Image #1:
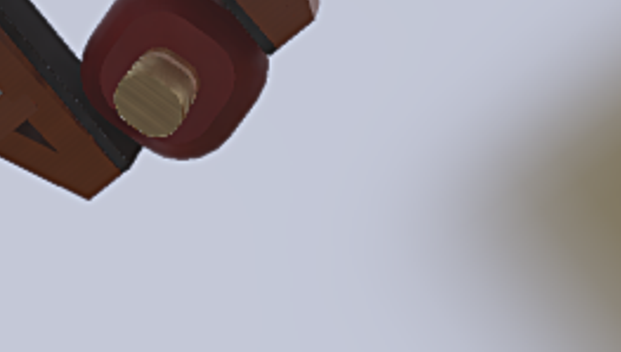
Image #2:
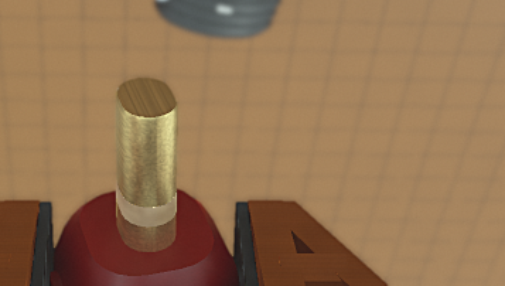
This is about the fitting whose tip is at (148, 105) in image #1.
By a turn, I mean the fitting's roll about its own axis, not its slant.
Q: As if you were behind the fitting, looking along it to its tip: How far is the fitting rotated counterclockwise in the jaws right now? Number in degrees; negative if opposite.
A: -15
